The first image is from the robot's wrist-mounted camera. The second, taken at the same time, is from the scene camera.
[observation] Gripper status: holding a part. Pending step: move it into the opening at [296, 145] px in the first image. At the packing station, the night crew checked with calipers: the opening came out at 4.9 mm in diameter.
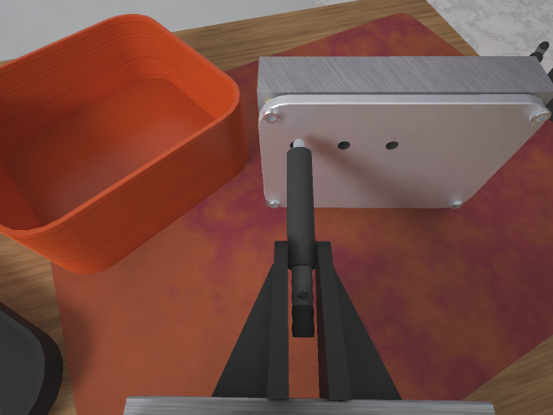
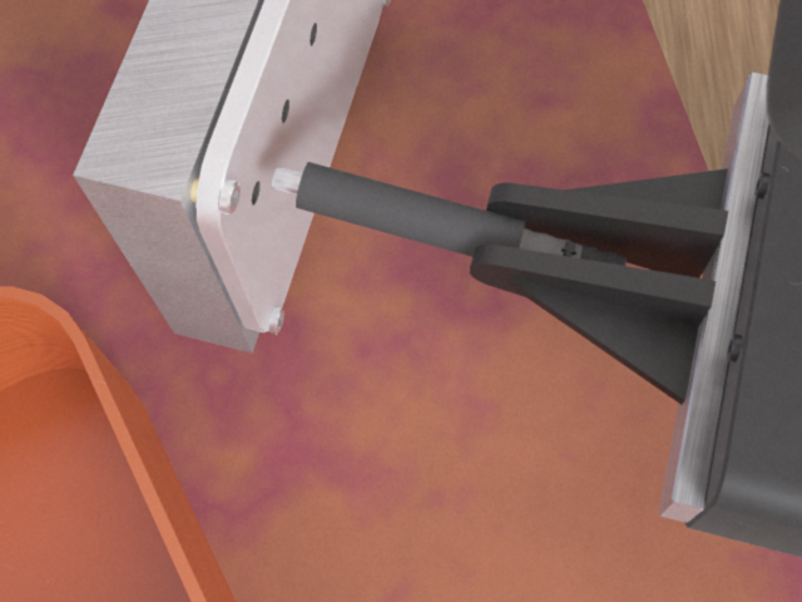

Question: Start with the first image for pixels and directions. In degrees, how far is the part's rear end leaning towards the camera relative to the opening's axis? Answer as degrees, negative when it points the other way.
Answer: -6

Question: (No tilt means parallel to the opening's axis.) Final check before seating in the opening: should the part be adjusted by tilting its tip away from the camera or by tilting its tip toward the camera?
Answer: It should be adjusted by tilting its tip 6° away from the camera.

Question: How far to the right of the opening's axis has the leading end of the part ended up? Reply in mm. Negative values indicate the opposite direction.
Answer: 1.2

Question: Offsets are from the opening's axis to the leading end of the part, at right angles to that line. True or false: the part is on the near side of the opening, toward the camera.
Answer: True
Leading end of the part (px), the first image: (298, 141)
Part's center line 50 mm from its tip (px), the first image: (301, 263)
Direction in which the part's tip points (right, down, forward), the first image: [0.01, -0.91, 0.41]
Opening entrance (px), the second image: (255, 193)
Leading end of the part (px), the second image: (274, 177)
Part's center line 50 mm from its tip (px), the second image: (511, 242)
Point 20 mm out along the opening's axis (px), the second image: (346, 214)
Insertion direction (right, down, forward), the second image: [-0.97, -0.23, 0.11]
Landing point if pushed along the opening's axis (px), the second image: (250, 171)
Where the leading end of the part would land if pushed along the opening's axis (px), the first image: (298, 132)

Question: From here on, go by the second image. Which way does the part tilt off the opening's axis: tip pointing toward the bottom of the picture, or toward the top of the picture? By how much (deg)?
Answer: Up, 2°

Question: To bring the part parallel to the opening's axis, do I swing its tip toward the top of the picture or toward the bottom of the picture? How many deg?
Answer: Down, 2°

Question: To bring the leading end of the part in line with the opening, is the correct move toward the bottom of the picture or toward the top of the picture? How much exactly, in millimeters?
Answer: Down, 4.1 mm
